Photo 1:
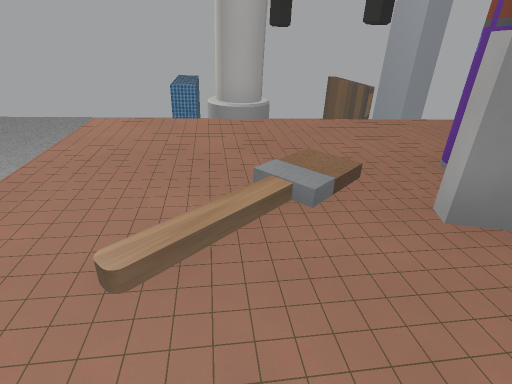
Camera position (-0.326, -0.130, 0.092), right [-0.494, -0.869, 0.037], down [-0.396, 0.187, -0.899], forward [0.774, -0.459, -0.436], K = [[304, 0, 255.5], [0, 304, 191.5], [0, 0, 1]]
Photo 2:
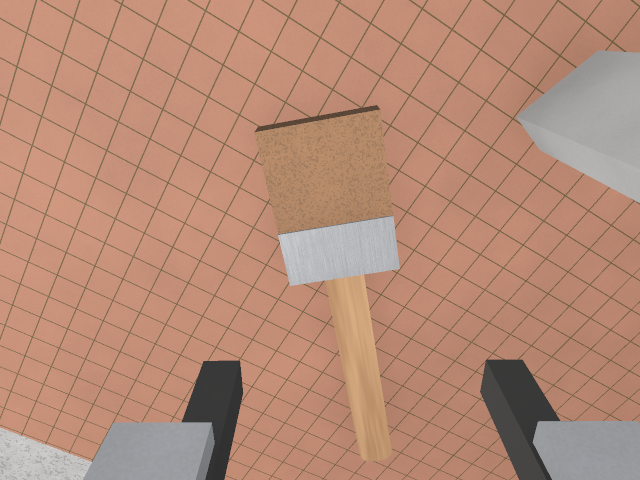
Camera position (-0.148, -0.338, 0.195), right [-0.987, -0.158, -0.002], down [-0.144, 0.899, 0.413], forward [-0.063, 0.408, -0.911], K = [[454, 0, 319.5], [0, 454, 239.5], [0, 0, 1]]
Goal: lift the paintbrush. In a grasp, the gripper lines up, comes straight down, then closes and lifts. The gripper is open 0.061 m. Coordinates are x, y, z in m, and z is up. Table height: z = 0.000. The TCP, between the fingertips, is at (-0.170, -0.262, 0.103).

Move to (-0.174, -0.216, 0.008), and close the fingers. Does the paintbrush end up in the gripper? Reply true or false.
true

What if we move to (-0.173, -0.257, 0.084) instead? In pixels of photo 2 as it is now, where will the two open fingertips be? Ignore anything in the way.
(259, 345) and (464, 344)

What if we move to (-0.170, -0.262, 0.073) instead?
(257, 309) and (450, 308)

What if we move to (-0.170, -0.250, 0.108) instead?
(235, 421) and (473, 420)

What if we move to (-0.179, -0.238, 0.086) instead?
(272, 400) and (468, 399)
